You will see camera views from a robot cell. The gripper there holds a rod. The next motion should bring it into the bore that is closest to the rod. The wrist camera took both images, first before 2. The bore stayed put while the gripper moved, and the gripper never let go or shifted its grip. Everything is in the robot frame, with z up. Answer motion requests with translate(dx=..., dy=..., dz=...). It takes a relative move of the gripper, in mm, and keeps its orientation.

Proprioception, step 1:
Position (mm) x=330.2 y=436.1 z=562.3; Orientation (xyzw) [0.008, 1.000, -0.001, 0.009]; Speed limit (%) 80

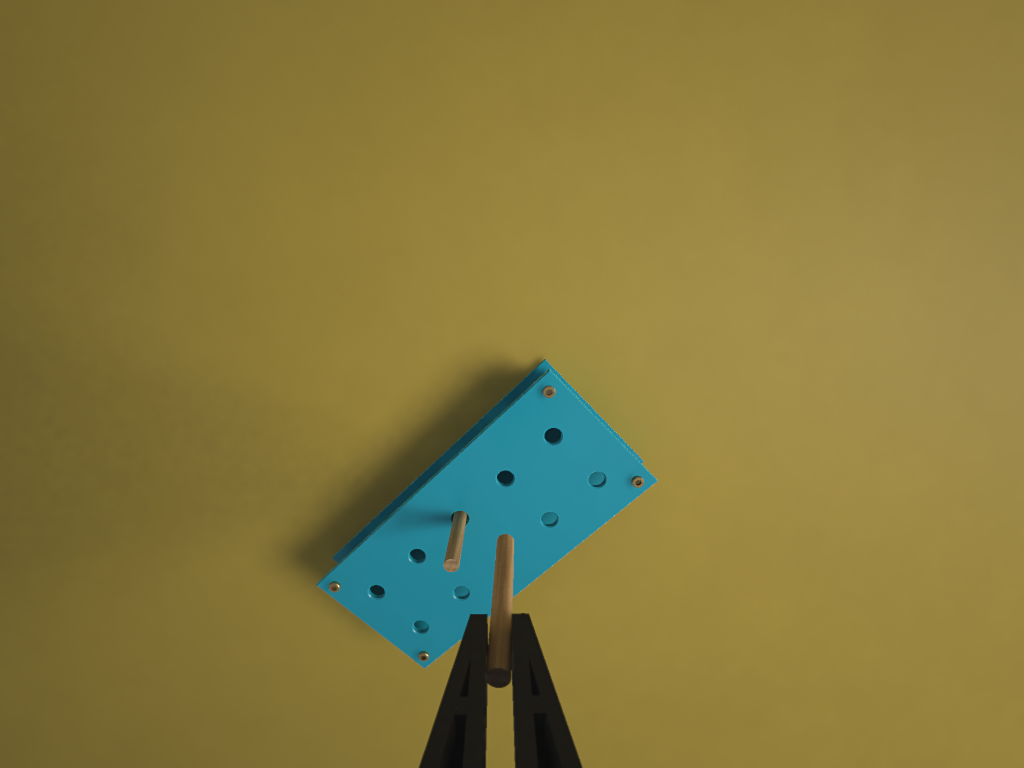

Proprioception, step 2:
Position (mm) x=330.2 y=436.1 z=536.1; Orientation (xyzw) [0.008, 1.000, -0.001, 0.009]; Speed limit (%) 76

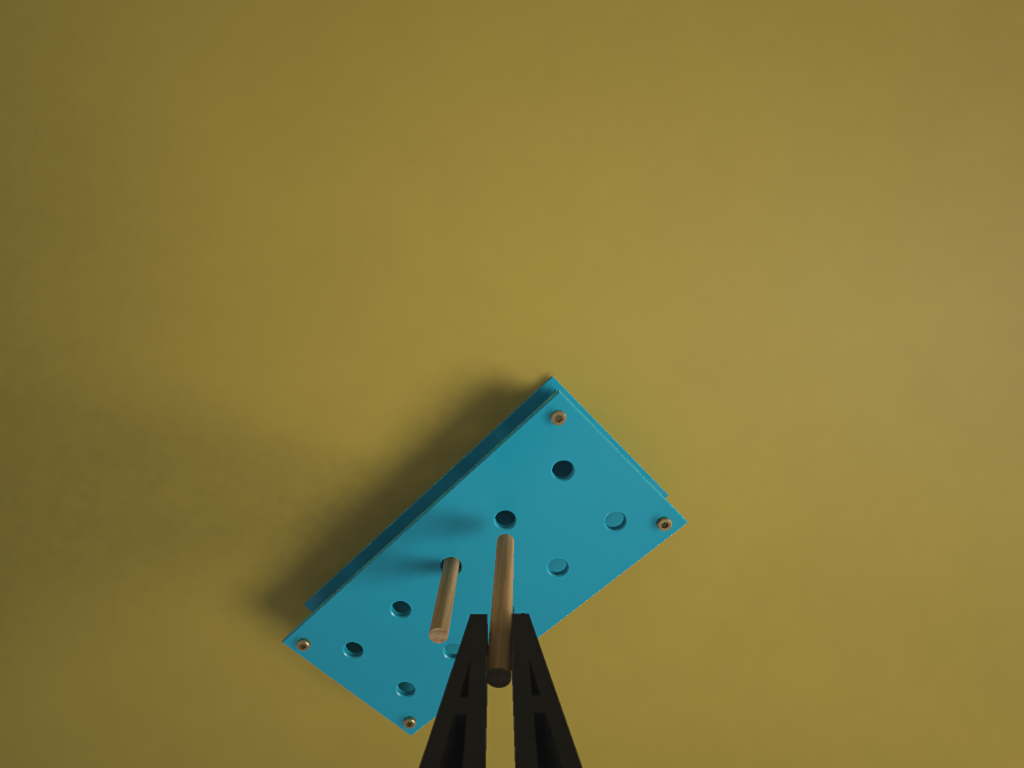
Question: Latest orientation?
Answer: [0.008, 1.000, -0.001, 0.009]

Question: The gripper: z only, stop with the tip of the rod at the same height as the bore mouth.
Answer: translate(dx=0.0, dy=0.0, dz=-7.7)

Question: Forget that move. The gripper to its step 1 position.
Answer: translate(dx=0.0, dy=0.0, dz=26.2)
